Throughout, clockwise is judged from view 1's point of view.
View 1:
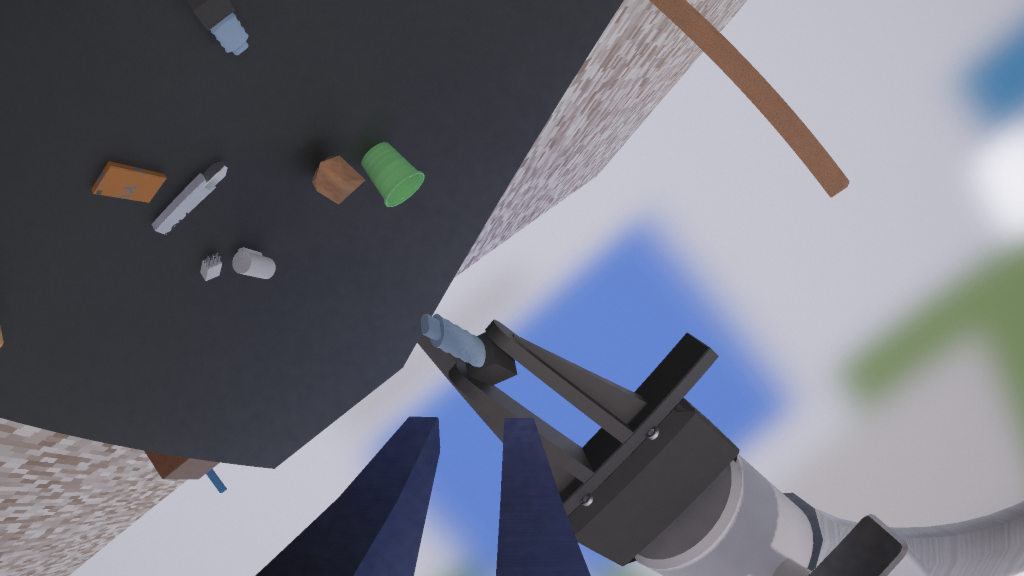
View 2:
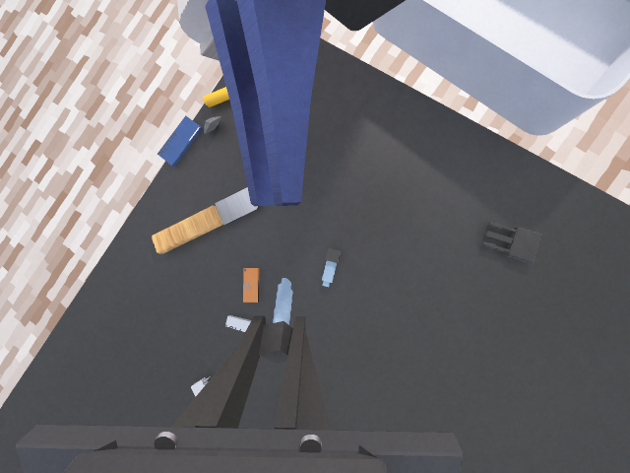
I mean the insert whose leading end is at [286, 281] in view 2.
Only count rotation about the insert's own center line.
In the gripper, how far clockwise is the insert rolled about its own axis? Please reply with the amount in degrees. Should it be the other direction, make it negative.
27
